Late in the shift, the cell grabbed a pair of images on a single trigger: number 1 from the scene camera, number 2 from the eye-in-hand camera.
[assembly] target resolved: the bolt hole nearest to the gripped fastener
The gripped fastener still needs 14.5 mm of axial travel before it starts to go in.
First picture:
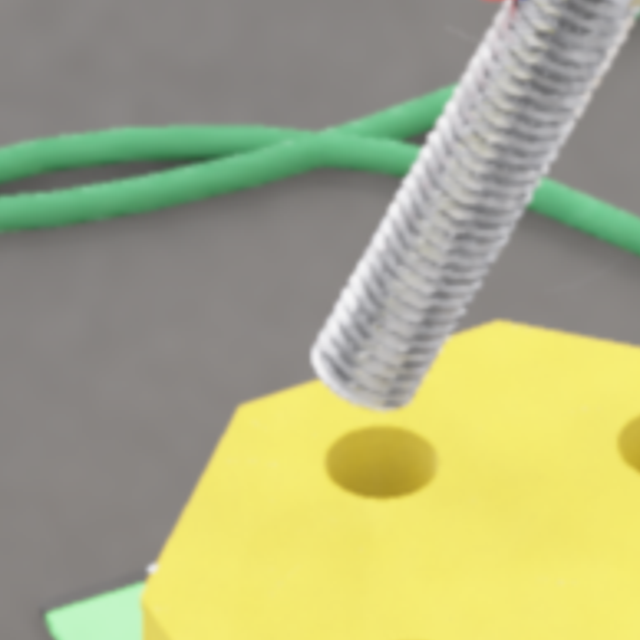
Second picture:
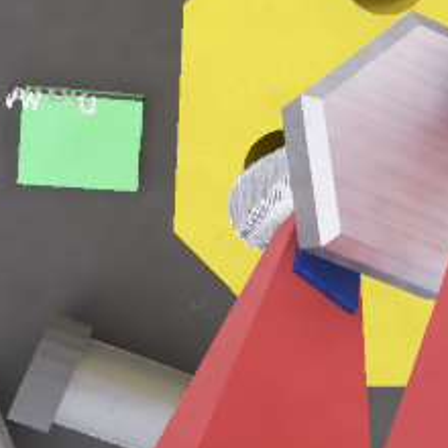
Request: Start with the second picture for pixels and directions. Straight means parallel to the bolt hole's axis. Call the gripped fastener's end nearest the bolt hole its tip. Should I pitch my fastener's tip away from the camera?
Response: No.

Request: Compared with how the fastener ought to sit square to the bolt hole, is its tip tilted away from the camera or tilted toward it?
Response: Away from the camera

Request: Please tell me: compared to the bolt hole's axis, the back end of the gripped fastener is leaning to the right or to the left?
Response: right

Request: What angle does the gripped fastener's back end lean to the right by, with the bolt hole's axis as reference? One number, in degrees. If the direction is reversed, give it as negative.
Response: 11

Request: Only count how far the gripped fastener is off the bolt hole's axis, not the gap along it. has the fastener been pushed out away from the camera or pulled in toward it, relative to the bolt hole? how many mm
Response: pushed out away from the camera, 2 mm

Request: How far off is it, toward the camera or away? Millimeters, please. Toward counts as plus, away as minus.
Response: -2 mm

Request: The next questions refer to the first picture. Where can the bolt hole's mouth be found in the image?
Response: (381, 462)

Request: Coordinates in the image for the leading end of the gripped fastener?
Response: (361, 376)

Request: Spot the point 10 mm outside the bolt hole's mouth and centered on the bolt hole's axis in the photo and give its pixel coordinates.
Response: (381, 407)

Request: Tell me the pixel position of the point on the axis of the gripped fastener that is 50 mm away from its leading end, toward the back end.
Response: (515, 105)

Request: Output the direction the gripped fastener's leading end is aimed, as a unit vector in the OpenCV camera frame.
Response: [-0.41, 0.73, 0.55]

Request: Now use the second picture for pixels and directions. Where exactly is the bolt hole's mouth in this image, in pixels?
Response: (287, 171)

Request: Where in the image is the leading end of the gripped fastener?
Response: (271, 205)

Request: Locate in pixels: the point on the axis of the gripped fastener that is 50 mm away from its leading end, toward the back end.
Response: (341, 182)

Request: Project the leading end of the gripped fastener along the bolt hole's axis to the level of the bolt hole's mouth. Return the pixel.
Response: (273, 180)

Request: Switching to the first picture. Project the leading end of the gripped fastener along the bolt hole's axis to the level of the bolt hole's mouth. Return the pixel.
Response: (361, 455)
